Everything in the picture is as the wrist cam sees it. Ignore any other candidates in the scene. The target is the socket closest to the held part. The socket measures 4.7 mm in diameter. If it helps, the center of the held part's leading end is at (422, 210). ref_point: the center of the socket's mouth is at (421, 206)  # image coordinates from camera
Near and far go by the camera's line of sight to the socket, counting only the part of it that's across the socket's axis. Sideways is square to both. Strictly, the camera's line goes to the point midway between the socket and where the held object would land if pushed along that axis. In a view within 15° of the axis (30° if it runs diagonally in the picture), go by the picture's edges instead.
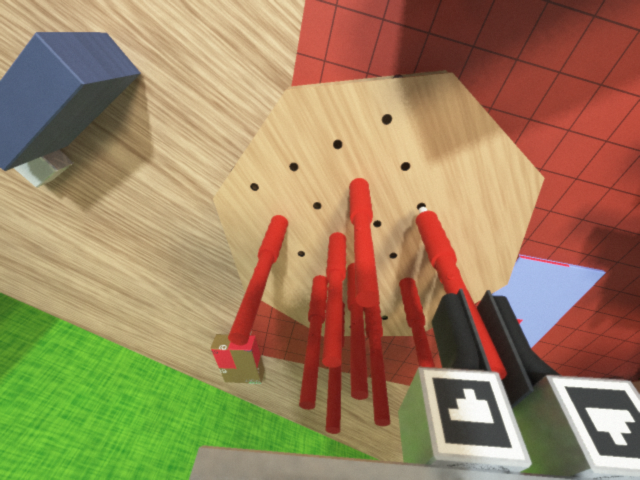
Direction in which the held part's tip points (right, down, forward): [0.08, -0.57, 0.82]
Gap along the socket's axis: 7.7 mm
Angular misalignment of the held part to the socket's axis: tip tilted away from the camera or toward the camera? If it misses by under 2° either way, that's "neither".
neither
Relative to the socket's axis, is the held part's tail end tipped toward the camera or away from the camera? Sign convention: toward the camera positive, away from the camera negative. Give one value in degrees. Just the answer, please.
0
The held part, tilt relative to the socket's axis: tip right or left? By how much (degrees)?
0°
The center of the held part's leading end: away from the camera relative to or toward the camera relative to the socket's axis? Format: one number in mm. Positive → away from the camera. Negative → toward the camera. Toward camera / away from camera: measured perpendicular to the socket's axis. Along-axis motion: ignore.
-2.2
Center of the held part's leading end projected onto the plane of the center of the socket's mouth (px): (419, 203)
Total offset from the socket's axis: 2.2 mm
